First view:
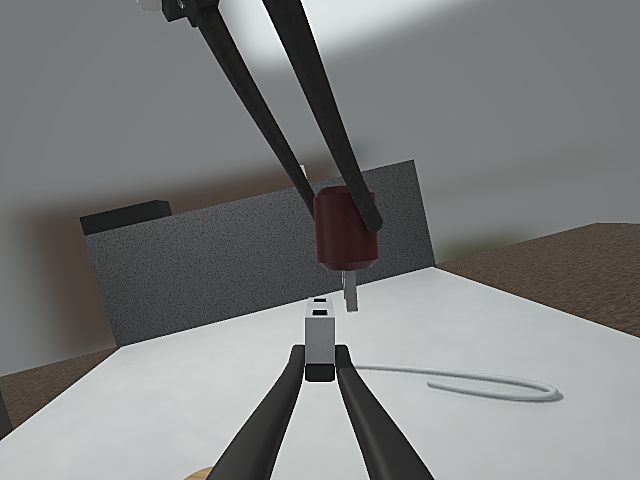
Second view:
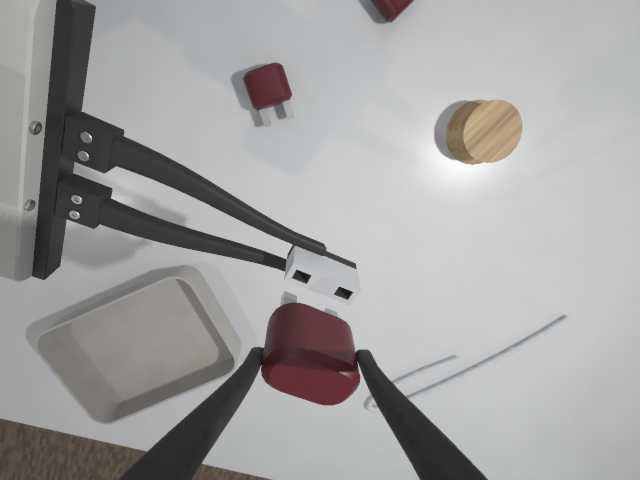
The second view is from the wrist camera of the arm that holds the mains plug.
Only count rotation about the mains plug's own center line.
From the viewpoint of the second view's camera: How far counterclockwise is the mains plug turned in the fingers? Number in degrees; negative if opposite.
-26
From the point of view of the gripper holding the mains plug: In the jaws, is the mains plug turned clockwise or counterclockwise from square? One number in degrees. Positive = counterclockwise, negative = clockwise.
-26
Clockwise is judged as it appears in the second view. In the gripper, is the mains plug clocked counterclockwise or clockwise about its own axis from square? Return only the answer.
clockwise
